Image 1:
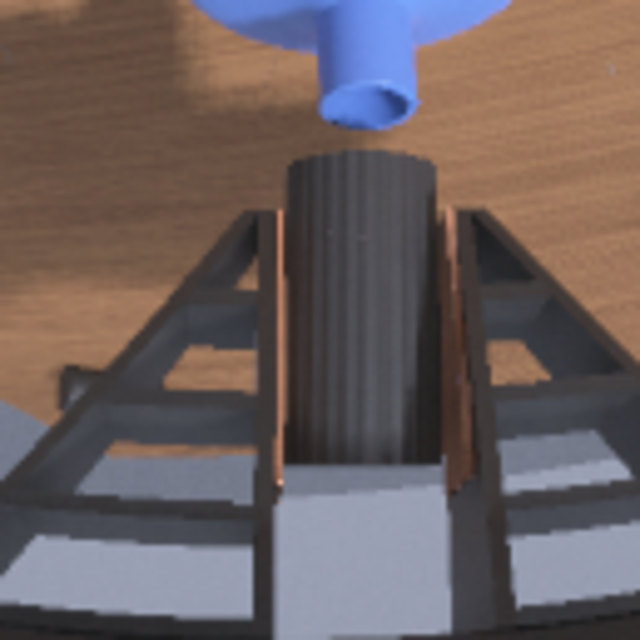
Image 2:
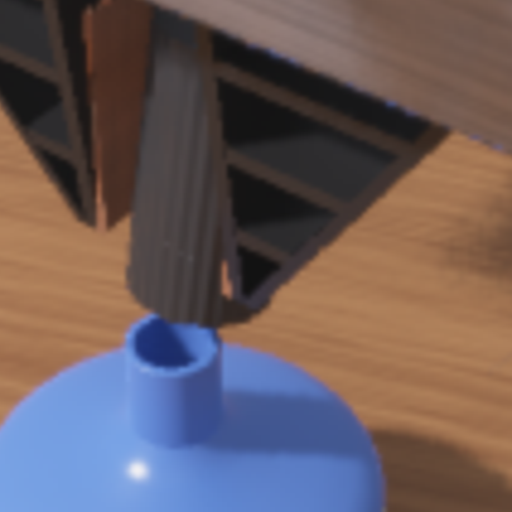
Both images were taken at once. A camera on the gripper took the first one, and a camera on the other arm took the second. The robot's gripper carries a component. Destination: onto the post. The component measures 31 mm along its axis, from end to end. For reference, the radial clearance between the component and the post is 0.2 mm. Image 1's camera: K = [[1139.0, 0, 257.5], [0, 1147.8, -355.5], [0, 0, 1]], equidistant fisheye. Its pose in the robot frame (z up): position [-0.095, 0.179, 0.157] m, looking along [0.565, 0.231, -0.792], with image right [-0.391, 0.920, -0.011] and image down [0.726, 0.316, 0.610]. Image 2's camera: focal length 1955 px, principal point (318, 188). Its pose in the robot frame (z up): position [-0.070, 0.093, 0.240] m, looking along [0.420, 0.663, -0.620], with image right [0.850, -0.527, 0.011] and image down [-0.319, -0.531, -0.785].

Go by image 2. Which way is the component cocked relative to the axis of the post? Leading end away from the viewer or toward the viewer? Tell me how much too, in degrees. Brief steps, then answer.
If it were straight, the component would be seen about 49° from end-on
It's seen about 56° from end-on
Its back end leans 56 - 49 = 7° away from the viewer, so its leading end points toward the viewer
Answer: toward, 7°
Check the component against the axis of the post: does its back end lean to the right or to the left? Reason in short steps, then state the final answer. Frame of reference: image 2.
Leading end at (199, 285)
10 mm back along its center line: (209, 205)
If it were straight, that would be at (197, 212)
The difference has a component of 12.7 px to the right
At about 9.67 px/mm, that's 12.7 / 9.67 = 1.3 mm
Its back end leans asin(1.3 / 10) = 7° that way, so its leading end points to the left
Answer: right
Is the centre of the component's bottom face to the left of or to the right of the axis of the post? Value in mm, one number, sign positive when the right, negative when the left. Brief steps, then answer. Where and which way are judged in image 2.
Leading end at (199, 285), post at (172, 341)
Gap along the axis ≈ 5.5 mm
Pushed straight on, it lands at (201, 323)
Its miss has a component of 29.2 px to the right
Scale that way ≈ 9.32 px/mm
Offset = 29.2 / 9.32 = 3.1 mm
Answer: 3.1
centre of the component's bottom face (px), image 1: (360, 171)
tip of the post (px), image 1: (368, 108)
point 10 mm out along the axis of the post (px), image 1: (373, 193)
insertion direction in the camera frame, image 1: [0.01, -0.61, 0.79]
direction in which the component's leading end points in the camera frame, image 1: [0.03, -0.74, 0.67]
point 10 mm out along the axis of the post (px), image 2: (169, 270)
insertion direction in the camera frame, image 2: [-0.01, 0.78, 0.62]
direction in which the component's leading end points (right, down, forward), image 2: [-0.13, 0.85, 0.50]
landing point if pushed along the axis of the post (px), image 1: (358, 126)
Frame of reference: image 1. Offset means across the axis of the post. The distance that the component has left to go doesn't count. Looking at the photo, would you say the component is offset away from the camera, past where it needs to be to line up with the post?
Yes
